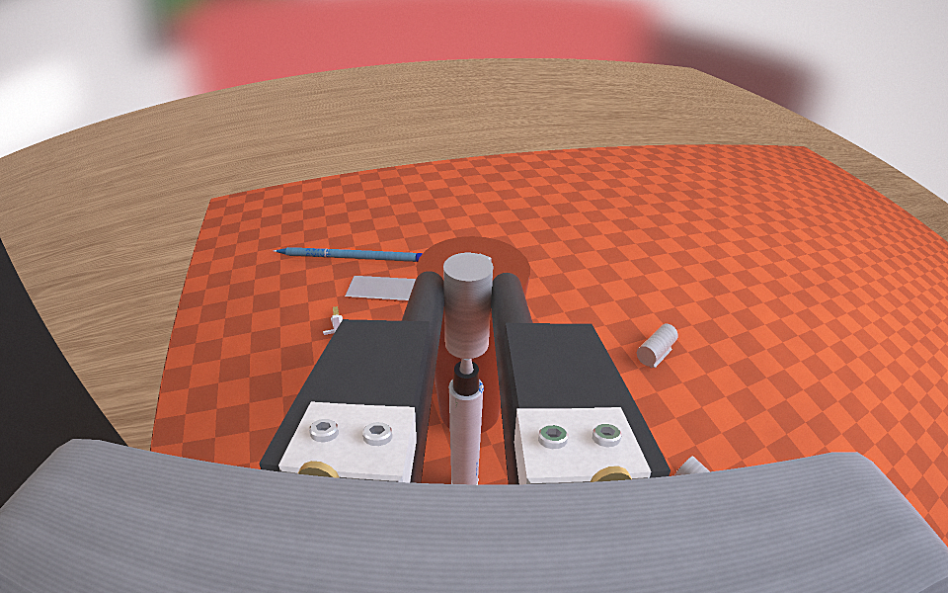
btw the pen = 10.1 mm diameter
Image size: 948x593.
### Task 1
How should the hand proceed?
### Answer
It's lined up and straight, so guide it straight on.
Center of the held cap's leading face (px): (466, 343)
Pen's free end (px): (466, 357)
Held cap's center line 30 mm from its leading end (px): (468, 273)
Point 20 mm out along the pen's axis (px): (467, 314)
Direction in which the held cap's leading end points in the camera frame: [-0.02, 0.78, 0.62]
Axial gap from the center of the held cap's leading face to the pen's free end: 6.6 mm
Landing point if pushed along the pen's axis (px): (466, 357)
